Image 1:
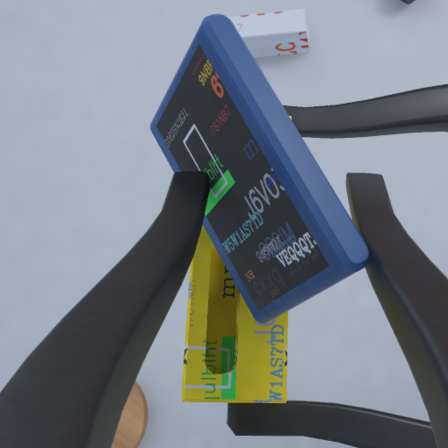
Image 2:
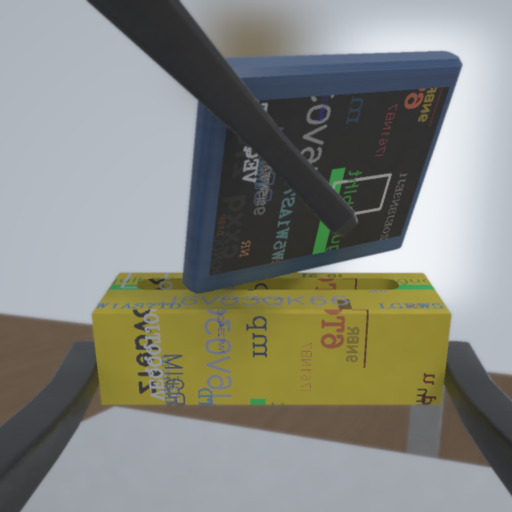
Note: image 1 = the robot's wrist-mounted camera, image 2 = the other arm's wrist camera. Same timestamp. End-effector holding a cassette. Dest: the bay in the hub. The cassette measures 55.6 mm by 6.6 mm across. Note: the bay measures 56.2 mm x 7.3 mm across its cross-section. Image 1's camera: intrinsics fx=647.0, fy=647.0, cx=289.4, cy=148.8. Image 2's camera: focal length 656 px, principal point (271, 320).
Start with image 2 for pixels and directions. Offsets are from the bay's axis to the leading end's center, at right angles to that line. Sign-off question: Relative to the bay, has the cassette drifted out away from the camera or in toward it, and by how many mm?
Out away from the camera, 4 mm
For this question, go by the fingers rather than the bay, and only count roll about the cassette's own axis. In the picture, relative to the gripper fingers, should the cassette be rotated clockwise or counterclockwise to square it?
It should be rotated clockwise.
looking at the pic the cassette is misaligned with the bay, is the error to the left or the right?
to the right
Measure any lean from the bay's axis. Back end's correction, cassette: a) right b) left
b
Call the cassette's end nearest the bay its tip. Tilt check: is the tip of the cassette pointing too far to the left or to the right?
left
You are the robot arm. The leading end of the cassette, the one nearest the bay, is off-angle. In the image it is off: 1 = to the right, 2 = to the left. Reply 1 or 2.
2
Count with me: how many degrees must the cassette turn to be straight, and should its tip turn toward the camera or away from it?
16.5 degrees, toward the camera.
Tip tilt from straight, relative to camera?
16.5° away from the camera.
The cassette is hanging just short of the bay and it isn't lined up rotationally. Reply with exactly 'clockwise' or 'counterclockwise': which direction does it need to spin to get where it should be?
clockwise
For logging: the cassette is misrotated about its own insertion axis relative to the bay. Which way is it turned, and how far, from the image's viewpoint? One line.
counterclockwise 31.8 degrees
